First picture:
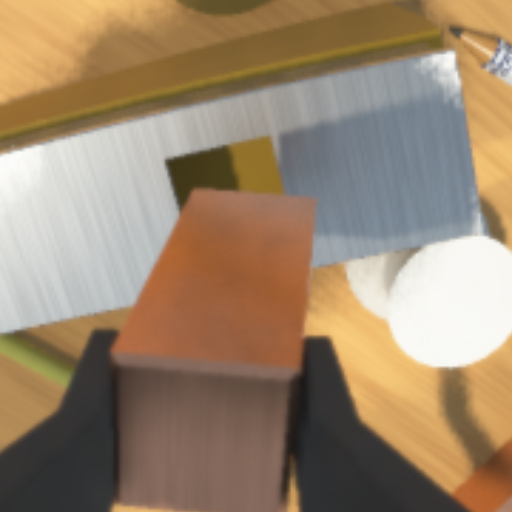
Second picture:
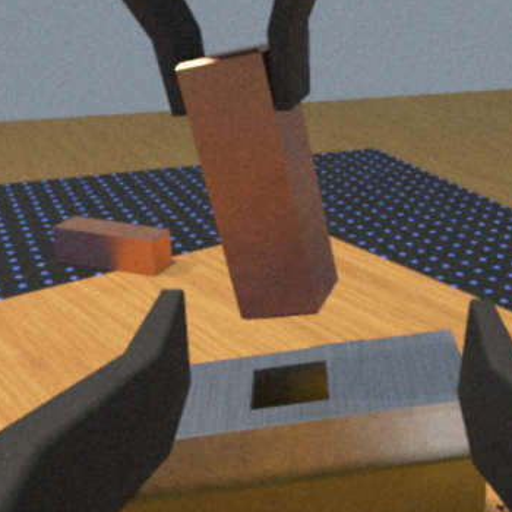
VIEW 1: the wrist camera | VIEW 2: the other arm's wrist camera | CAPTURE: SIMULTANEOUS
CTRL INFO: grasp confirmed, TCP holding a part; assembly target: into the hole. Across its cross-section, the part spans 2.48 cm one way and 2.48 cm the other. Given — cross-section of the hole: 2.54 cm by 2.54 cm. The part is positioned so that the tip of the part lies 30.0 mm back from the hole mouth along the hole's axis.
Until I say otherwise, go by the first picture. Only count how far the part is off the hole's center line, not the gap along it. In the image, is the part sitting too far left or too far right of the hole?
Right
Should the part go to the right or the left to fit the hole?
It should go to the left.
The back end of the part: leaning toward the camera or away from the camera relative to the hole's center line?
toward
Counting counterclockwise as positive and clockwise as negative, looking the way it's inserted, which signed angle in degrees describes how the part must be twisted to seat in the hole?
16.0°
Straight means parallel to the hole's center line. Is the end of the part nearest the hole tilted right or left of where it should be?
right
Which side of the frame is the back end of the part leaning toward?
Left
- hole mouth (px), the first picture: (230, 197)
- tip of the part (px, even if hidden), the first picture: (252, 248)
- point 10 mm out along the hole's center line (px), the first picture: (228, 212)
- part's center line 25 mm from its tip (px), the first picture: (239, 296)
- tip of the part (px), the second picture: (292, 302)
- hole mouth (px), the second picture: (289, 384)
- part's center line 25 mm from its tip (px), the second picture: (274, 226)
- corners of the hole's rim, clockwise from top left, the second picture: (253, 370), (326, 360), (329, 399), (249, 410)
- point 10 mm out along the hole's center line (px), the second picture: (284, 357)
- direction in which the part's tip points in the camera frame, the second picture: [0.20, 0.91, 0.36]
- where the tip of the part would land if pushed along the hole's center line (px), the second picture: (305, 384)
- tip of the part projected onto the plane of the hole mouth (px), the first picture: (253, 198)
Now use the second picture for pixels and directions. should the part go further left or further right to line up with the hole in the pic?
further left
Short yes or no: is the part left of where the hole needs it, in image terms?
No
